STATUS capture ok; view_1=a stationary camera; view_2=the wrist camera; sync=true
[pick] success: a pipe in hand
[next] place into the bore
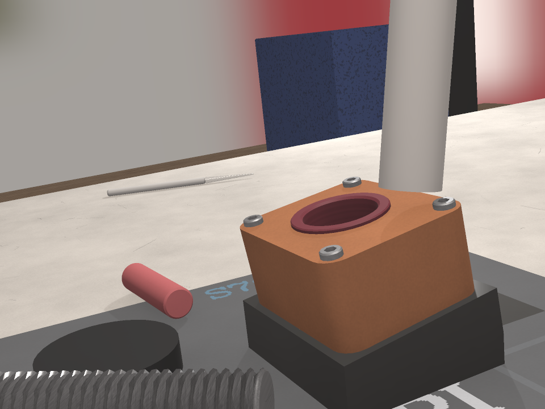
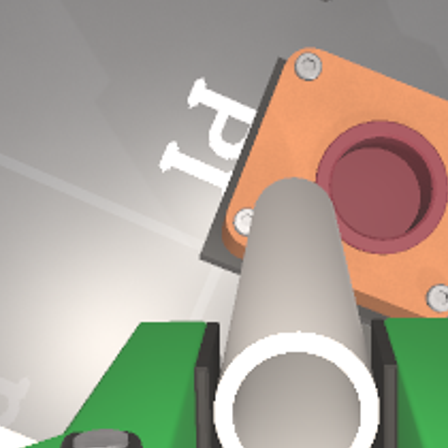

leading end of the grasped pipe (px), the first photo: [409, 188]
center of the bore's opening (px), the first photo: [339, 210]
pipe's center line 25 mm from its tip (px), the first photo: [415, 106]
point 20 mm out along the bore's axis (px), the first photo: [326, 151]
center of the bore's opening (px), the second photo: [382, 186]
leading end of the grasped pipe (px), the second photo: [293, 218]
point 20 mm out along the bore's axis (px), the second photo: [398, 172]
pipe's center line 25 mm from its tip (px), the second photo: [294, 237]
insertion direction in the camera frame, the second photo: [-0.11, 0.12, 0.99]
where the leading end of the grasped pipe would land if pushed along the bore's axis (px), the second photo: [291, 220]
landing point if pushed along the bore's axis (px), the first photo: [412, 202]
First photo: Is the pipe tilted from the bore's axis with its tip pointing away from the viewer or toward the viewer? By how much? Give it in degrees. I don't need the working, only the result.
11° toward
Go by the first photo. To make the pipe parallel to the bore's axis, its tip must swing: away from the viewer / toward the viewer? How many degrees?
11° away
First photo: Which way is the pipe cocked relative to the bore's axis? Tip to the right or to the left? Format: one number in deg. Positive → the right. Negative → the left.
-15
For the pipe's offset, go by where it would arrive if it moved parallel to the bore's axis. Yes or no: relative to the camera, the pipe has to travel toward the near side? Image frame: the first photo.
No
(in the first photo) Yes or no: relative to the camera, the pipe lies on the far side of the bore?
No
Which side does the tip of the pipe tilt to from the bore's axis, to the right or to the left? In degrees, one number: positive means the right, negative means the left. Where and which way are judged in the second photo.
6
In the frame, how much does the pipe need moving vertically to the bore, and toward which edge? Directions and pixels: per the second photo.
8.8 mm, toward the top edge
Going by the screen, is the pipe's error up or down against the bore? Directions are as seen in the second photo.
The error is down on the screen.
